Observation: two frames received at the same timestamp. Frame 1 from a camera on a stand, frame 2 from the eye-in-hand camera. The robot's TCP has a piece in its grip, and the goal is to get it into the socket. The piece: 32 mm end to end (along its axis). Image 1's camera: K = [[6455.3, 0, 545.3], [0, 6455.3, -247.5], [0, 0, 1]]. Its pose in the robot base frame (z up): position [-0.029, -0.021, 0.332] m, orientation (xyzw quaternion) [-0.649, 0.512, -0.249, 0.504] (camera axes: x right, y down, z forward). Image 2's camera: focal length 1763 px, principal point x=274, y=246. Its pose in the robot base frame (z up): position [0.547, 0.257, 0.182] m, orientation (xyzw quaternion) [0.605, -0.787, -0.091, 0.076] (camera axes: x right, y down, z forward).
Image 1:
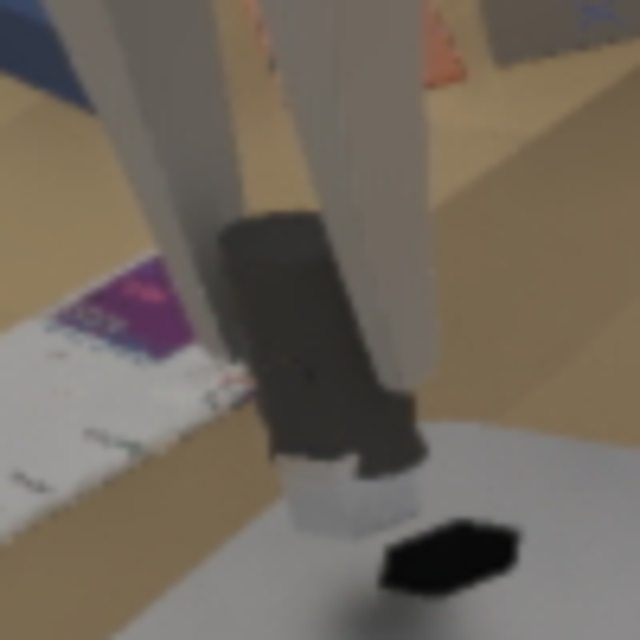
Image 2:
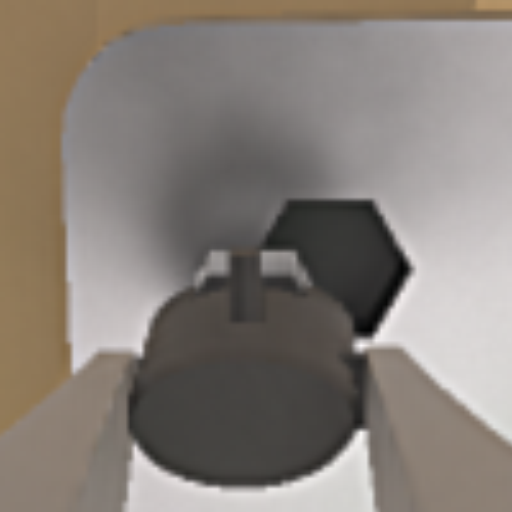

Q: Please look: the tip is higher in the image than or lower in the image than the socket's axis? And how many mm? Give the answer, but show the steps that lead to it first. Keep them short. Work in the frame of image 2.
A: Tip at x=253, y=316, socket at x=330, y=270
Gap along the axis ≈ 6.5 mm
Pushed straight in, it lands at x=253, y=298
Its miss has a component of 27.7 px toward the bottom of the picture
Scale that way ≈ 9.47 px/mm
Offset = 27.7 / 9.47 = 2.9 mm
So: 2.9 mm lower

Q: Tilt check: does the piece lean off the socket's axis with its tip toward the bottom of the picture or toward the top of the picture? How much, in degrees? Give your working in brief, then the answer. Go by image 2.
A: Tip at x=253, y=316
30 mm back along its center line: x=243, y=416
If it were straight, that would be at x=252, y=416
The difference has a component of 0.4 px toward the top of the picture
At about 11.55 px/mm, that's 0.4 / 11.55 = 0.0 mm
Its tail end leans asin(0.0 / 30) = 0° that way
So: 0°
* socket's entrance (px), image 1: x=449, y=558
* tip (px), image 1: x=362, y=507
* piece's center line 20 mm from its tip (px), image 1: x=319, y=339
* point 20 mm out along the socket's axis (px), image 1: x=411, y=391
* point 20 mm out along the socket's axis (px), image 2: x=339, y=325
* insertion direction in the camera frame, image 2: [-0.01, -0.24, 0.97]
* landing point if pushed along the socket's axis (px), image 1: x=375, y=560
